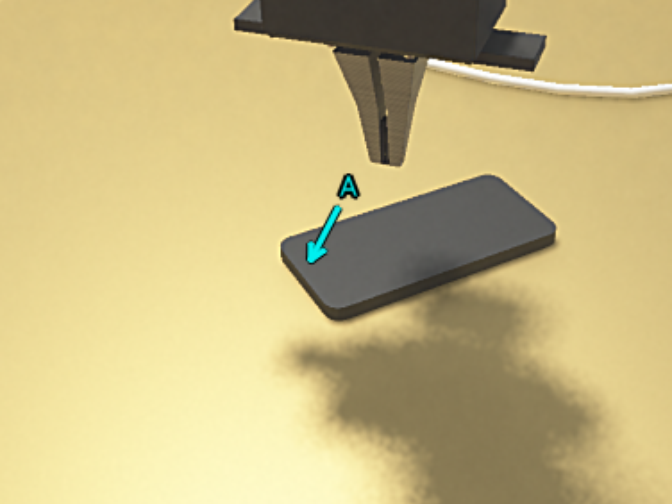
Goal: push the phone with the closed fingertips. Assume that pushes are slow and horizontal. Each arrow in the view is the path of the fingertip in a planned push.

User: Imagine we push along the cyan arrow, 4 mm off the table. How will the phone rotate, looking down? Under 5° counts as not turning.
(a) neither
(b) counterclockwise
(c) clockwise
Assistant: b
